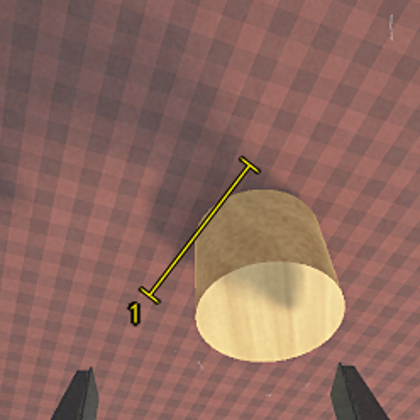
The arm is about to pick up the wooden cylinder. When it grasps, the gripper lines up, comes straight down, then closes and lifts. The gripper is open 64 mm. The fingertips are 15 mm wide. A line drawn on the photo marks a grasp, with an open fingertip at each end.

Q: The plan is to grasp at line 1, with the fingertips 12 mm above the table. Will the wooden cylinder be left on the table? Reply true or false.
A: true
